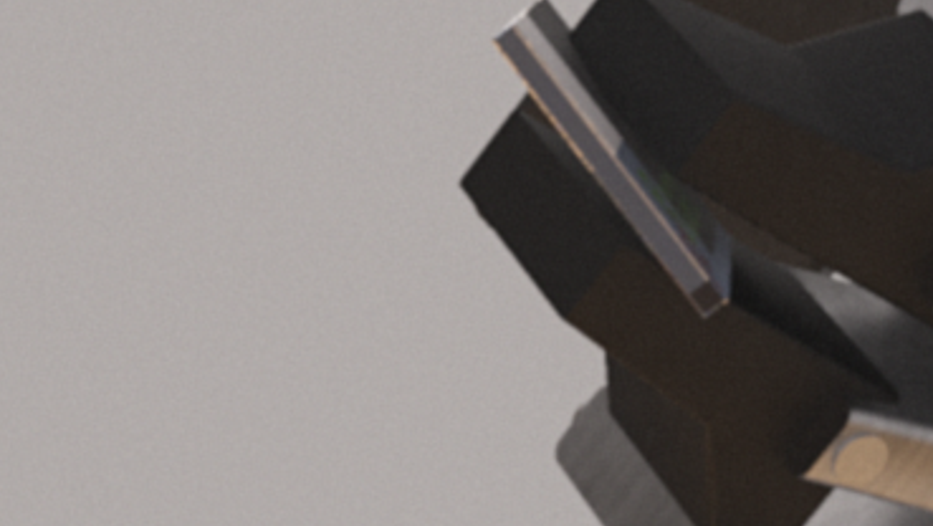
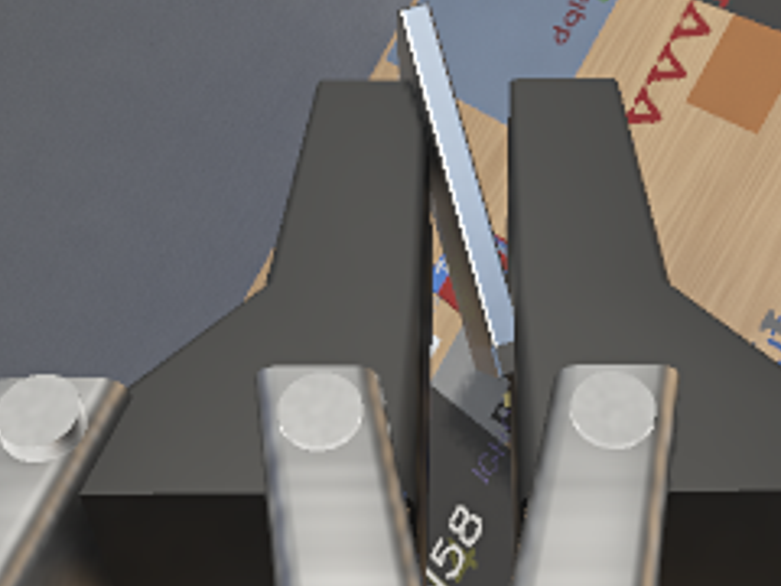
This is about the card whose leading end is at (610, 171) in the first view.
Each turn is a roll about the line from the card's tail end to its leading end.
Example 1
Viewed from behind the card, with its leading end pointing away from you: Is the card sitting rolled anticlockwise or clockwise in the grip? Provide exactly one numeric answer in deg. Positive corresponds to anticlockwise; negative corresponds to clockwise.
15.4
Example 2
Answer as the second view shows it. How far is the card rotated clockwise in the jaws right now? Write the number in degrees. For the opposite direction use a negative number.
-15.4
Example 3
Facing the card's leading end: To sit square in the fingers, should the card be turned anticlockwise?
yes
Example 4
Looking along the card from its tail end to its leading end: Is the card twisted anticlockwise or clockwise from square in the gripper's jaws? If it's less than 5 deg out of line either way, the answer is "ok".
anticlockwise
